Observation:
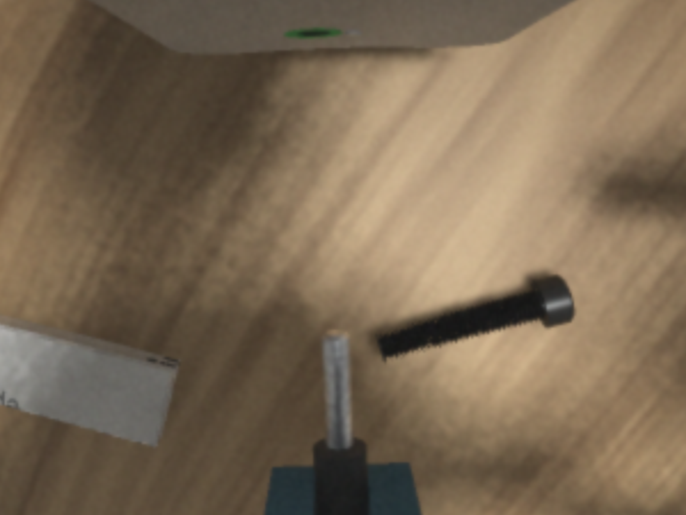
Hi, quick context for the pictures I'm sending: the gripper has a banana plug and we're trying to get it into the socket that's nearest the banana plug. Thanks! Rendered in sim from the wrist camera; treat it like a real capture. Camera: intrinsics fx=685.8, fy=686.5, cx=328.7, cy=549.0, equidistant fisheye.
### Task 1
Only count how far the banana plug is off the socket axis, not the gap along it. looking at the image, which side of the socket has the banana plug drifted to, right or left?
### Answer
right
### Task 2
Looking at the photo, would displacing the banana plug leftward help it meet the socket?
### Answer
Yes
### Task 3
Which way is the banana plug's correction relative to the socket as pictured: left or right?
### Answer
Left
